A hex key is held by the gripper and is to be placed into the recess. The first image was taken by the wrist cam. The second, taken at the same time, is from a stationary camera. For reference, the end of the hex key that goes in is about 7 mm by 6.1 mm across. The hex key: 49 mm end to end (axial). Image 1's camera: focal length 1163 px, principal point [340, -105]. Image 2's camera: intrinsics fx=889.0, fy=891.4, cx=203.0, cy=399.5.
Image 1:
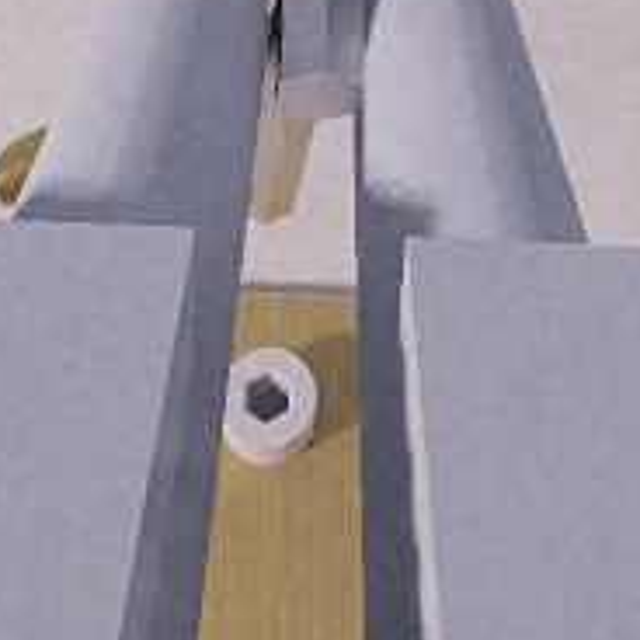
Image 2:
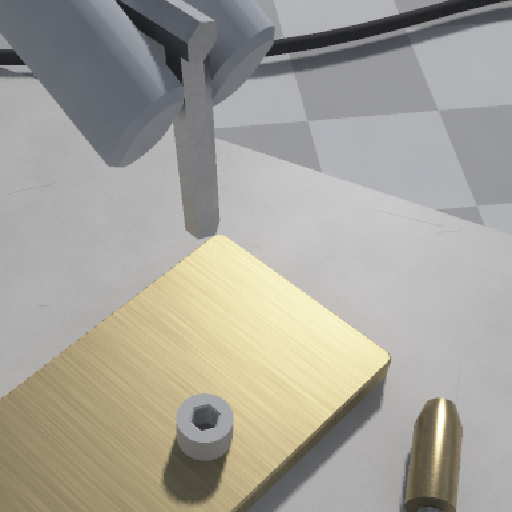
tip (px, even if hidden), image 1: [265, 197]
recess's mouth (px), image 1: [268, 395]
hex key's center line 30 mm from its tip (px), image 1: [300, 41]
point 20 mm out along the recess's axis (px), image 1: [268, 347]
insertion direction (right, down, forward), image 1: [-0.05, 0.67, 0.74]
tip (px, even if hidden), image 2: [202, 226]
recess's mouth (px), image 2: [204, 417]
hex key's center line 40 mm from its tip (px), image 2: [188, 62]
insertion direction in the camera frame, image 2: [-0.01, 0.54, 0.84]
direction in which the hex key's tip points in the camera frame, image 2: [0.06, 0.46, 0.88]
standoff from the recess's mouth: 0.0685 m
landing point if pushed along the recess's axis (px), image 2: [201, 413]
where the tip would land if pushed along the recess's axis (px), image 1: [265, 406]
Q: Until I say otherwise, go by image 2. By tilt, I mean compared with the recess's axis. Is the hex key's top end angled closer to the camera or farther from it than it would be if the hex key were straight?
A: It's angled closer to the camera.
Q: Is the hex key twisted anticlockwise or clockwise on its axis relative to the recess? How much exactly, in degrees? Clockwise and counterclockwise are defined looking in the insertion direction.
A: 0°
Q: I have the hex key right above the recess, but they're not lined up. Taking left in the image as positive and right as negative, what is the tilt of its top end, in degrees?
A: 4°
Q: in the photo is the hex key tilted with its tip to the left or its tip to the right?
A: right
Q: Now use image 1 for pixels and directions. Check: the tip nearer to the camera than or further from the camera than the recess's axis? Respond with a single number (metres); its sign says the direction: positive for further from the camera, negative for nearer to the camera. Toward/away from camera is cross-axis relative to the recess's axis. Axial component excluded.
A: -0.0016
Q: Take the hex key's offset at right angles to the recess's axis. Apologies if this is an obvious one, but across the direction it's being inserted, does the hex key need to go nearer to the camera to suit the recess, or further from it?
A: further
